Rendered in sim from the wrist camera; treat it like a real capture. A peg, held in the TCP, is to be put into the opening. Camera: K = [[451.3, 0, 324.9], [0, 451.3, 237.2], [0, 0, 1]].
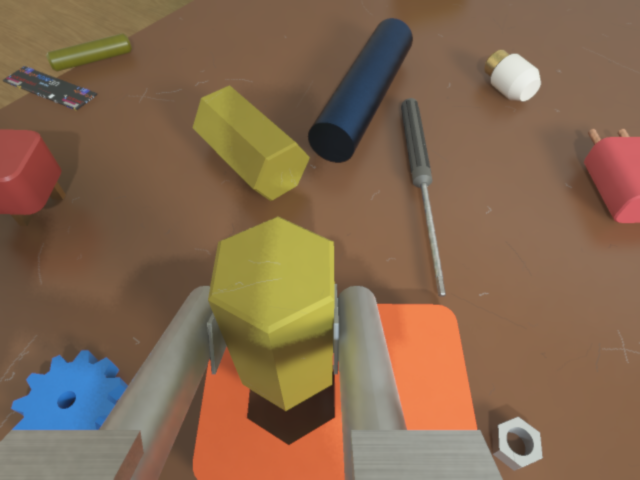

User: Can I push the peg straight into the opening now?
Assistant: Not yet. Move the peg 9.3 mm towards the camera. Then guide it straight in.
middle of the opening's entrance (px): (291, 390)
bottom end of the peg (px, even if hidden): (288, 360)
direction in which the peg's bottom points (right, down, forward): [0.00, 0.61, 0.79]
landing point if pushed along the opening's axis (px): (289, 367)
